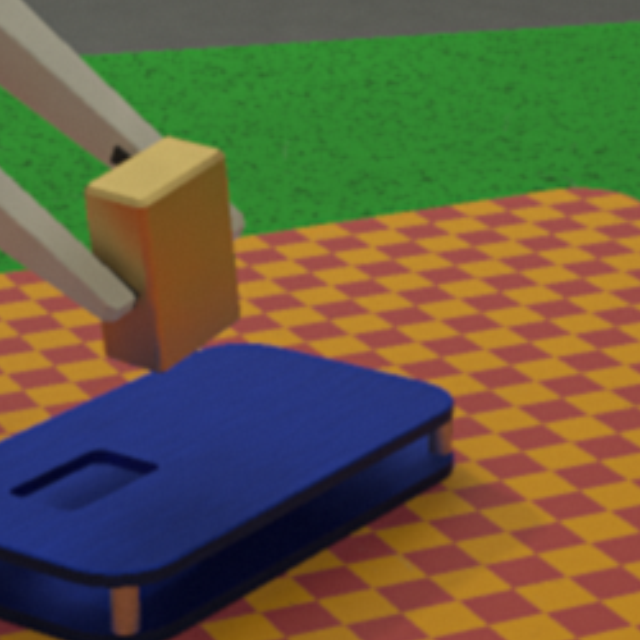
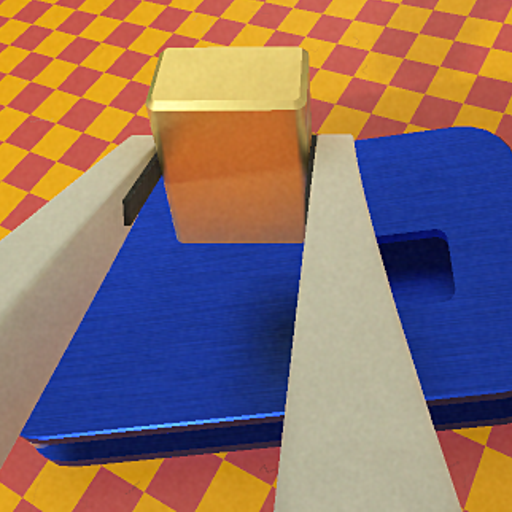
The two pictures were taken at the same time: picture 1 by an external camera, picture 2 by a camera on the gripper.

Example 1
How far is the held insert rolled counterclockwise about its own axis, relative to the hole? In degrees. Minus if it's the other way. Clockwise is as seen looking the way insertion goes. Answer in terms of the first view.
-1

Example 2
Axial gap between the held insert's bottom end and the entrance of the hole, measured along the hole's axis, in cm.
2.14 cm

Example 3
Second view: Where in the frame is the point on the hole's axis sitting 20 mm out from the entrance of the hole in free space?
(371, 215)

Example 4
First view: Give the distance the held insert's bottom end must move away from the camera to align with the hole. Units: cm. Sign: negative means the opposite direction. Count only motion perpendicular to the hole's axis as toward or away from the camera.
-1.65

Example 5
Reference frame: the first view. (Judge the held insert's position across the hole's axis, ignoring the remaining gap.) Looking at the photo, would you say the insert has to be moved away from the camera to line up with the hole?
No

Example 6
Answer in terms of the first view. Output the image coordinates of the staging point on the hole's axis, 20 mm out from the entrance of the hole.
(81, 379)

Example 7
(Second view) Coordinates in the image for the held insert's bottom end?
(247, 213)

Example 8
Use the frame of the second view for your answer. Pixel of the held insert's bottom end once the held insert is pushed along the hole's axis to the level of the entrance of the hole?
(273, 271)

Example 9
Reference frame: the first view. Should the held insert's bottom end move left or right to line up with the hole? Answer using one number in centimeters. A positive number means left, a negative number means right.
1.77

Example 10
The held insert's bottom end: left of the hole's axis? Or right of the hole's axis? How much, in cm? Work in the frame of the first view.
1.77 cm right

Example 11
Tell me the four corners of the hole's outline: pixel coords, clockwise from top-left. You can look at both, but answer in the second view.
(321, 243), (446, 227), (457, 300), (321, 316)

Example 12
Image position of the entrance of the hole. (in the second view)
(385, 270)

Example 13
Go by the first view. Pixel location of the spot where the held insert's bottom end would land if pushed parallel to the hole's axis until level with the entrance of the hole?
(176, 443)

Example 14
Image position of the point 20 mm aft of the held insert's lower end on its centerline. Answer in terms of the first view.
(163, 247)

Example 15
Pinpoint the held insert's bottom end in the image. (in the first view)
(173, 339)

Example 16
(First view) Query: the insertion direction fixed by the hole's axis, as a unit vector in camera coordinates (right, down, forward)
[0.02, 0.96, 0.27]

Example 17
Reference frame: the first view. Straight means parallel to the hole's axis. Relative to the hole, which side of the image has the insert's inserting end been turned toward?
Right

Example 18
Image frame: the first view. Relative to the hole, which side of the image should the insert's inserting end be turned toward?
Left

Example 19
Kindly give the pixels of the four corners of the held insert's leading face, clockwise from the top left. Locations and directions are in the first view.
(108, 358), (185, 305), (237, 321), (161, 374)

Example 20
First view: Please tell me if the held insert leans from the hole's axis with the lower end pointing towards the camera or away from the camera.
Away

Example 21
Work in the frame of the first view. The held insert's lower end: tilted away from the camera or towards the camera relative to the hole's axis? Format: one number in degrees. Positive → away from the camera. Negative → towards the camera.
9

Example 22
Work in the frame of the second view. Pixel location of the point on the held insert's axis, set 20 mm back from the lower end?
(238, 143)

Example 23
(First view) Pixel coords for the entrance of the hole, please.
(84, 479)
